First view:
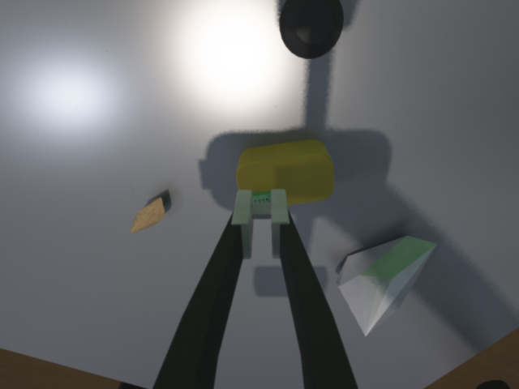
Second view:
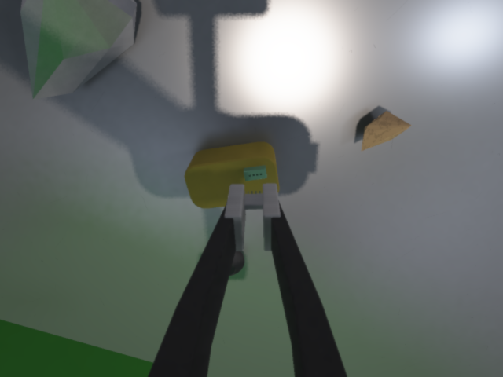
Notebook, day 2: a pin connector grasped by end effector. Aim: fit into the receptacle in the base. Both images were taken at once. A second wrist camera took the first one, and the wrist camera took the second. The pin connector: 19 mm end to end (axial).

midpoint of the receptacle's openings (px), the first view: (261, 200)
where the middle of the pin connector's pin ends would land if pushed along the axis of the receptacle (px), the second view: (254, 183)
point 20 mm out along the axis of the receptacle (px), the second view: (255, 189)
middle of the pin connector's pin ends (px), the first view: (262, 200)
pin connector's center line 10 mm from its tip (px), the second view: (253, 199)
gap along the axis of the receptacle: 11.3 mm
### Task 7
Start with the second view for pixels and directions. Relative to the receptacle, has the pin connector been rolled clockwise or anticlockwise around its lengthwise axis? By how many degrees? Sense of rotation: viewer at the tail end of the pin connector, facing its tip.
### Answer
7 degrees clockwise
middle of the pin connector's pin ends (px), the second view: (254, 191)
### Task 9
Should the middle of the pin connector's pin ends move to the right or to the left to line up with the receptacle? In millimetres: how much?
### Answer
0.6 mm right
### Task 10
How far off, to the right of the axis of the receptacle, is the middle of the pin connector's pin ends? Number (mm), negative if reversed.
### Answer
-0.6
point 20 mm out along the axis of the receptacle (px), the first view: (260, 216)
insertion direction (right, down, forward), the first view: [0.00, -0.49, 0.87]
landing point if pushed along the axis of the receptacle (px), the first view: (262, 192)
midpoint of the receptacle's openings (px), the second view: (255, 175)
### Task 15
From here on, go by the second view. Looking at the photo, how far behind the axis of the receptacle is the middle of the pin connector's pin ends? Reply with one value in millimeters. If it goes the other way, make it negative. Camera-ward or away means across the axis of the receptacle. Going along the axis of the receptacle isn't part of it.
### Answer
6.5
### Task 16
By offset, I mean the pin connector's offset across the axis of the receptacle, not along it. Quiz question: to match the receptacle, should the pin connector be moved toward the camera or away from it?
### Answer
Toward it
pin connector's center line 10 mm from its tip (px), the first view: (262, 208)
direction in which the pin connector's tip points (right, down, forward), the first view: [0.00, -0.49, 0.87]
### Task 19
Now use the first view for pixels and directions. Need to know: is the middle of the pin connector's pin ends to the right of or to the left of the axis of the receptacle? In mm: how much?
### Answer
0.5 mm right
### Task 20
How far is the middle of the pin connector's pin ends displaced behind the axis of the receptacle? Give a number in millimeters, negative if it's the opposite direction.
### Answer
-6.5
